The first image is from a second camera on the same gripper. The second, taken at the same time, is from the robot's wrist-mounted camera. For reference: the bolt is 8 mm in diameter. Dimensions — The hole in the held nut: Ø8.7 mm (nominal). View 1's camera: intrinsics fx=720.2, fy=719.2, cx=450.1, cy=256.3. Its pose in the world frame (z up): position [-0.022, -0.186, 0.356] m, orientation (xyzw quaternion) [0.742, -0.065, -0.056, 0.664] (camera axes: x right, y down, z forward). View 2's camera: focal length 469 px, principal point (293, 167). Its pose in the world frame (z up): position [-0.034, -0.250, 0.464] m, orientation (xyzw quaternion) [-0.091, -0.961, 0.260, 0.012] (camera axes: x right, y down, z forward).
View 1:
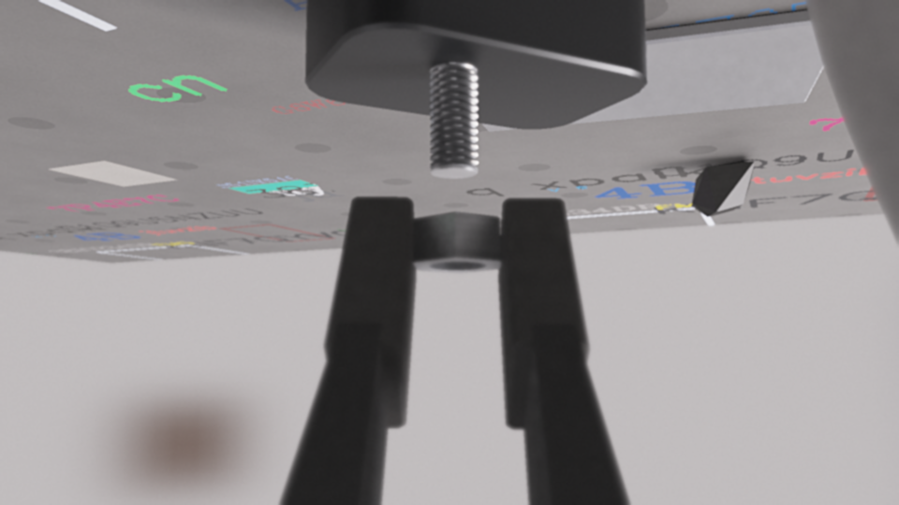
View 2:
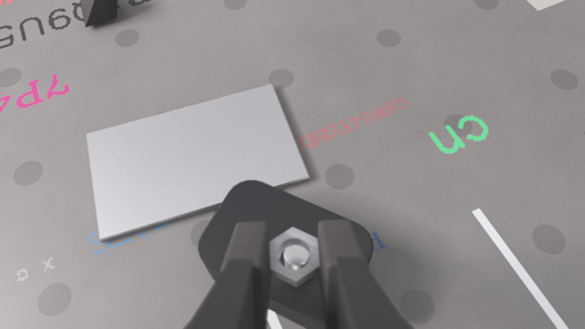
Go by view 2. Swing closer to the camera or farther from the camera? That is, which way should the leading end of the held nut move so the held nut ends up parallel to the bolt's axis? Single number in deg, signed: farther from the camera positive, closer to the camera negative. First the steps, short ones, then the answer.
If it were straight, the held nut would be seen about 19° from end-on
It's seen about 15° from end-on
Its back end leans 19 - 15 = 4° closer to the camera, so its leading end points farther from the camera
Final answer: -4

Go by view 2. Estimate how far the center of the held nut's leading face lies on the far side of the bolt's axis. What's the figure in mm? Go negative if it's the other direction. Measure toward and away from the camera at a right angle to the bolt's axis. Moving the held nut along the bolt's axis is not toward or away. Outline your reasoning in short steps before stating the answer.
View 2: leading end at (294, 260), bolt at (296, 252)
View 1: leading end at (457, 222), bolt at (453, 173)
Let g be the gap along the axis, d the offset away from view 2's camera, and s the offset to the right in view 2
s ≈ -0.7 mm
In view 2 it looks -2.1 mm out along the axis: 0.34 g + 0.94 d + 0.01 s = -2.1
In view 1 it looks 7.4 mm out along the axis: 0.97 g + 0.22 d + 0.01 s = 7.4
Solving: g = 8.9 mm, d = -5.4 mm
Final answer: -5.4

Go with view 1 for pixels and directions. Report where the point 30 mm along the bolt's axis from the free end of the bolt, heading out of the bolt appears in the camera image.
(454, 360)

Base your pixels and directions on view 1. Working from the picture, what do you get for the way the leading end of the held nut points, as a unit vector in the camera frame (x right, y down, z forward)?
[-0.01, -0.98, 0.17]

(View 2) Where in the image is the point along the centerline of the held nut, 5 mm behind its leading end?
(294, 255)

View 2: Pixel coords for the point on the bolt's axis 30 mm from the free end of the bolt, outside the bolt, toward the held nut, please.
(294, 210)

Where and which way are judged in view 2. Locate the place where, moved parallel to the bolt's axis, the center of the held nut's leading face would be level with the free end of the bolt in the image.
(295, 270)

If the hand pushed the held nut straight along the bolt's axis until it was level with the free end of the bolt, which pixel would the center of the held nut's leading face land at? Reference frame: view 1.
(457, 165)
